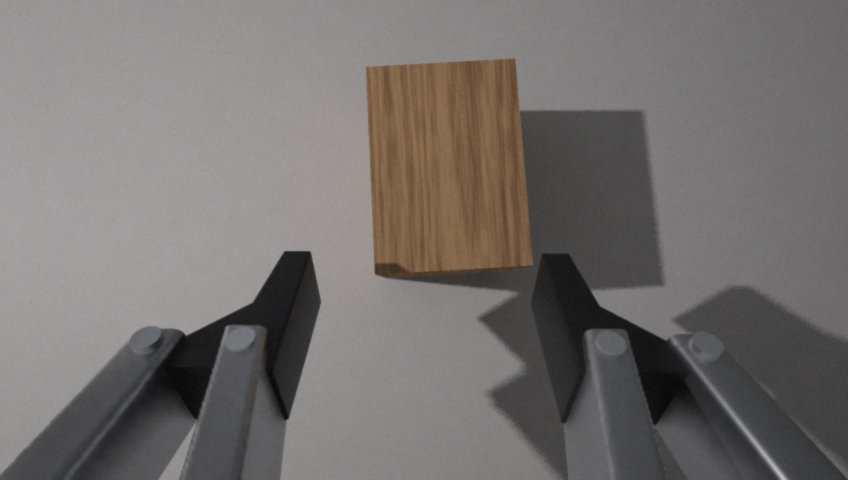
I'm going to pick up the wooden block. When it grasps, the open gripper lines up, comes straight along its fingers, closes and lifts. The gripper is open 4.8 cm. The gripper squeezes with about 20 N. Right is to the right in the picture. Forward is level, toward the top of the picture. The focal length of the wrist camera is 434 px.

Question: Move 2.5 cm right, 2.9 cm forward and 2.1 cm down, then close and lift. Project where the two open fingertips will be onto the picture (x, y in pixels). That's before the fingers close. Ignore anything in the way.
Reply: (429, 175) and (605, 177)

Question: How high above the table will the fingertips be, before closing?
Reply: 1.8 cm

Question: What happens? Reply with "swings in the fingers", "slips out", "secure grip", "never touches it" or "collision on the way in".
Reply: collision on the way in

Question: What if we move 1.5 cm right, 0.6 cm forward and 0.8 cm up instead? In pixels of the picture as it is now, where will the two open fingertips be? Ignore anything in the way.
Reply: (379, 247) and (617, 249)

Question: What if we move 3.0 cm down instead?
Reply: (342, 281) and (509, 283)
